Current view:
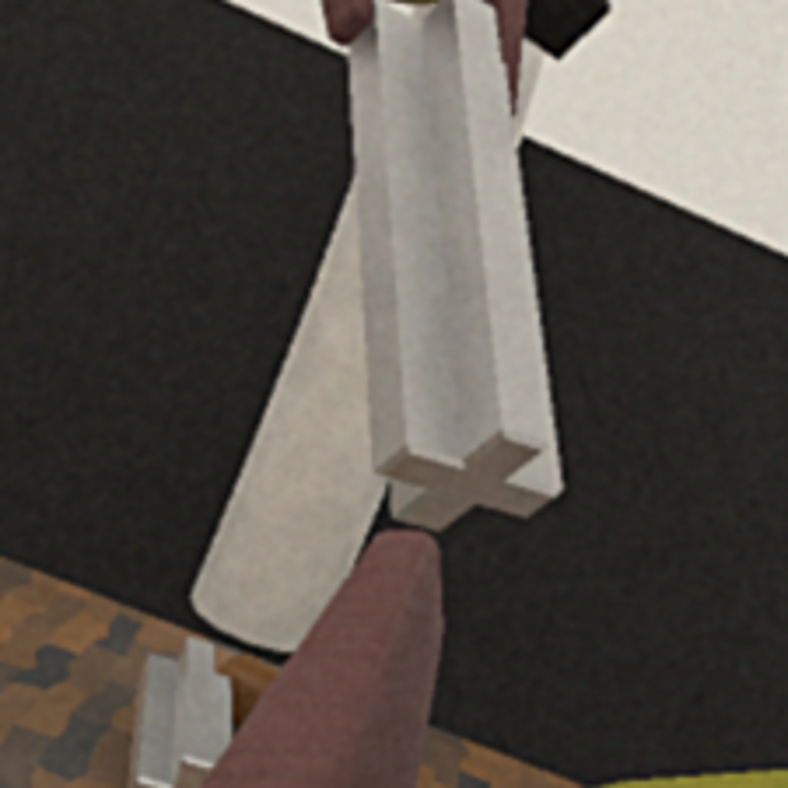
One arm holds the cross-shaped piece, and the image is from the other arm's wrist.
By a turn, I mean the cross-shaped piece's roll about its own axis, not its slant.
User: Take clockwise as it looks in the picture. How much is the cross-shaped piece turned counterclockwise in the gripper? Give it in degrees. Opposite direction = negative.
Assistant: 4.3
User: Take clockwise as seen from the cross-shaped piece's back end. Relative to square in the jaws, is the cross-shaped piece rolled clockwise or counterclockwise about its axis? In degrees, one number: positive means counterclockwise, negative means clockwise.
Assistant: -4.3
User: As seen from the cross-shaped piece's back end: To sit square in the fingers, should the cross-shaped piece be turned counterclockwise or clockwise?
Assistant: Counterclockwise
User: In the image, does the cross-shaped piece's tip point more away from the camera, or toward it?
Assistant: Toward
